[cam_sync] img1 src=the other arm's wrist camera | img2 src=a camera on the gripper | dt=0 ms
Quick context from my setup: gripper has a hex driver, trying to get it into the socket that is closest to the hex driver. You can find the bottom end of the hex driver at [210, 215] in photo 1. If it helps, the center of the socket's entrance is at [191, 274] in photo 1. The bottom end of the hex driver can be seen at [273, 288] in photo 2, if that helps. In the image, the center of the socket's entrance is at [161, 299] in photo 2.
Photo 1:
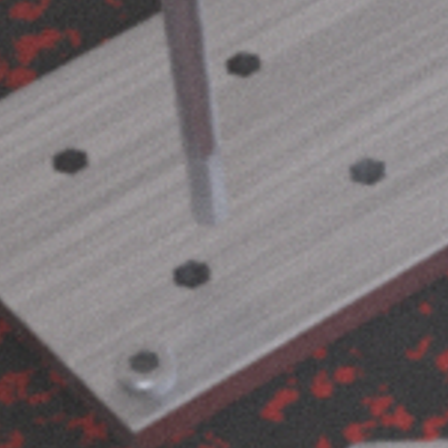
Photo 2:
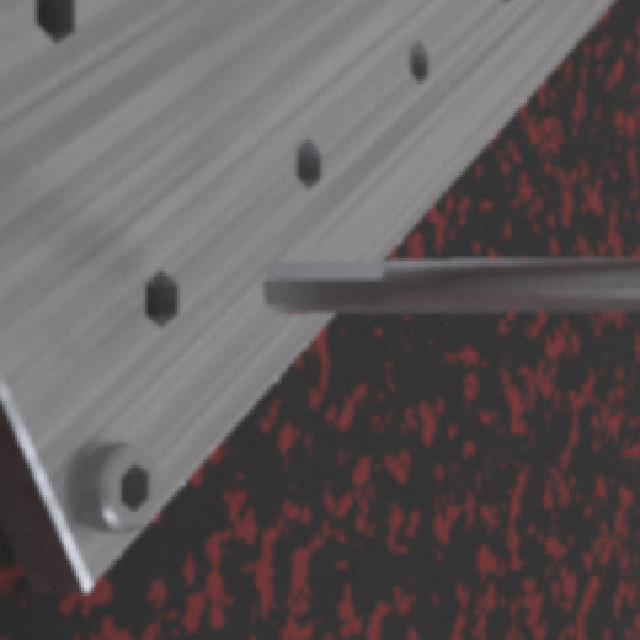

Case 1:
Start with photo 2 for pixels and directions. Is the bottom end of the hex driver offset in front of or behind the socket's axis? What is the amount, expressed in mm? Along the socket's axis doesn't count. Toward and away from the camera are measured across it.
3 mm behind

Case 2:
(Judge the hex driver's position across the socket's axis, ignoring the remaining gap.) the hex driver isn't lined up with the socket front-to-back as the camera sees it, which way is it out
back, away from the camera

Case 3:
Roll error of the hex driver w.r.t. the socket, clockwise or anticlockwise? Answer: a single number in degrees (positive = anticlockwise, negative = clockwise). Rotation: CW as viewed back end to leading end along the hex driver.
12

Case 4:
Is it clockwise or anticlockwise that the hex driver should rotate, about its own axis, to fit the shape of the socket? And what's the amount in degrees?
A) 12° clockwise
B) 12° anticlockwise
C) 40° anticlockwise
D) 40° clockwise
A

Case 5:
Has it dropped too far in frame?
No

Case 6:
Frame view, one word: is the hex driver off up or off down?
up

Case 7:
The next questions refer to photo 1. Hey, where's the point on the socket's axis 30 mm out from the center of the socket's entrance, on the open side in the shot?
[158, 54]

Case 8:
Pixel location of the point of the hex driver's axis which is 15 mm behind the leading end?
[195, 106]

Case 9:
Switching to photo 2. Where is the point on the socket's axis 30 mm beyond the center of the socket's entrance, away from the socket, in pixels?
[532, 293]

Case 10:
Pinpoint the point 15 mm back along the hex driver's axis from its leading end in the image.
[454, 286]

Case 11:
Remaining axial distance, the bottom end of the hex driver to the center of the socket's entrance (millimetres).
7 mm

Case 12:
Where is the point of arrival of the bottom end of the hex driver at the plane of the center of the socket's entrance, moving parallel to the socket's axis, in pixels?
[184, 289]

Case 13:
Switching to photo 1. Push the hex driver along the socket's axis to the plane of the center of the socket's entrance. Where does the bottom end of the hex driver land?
[217, 266]
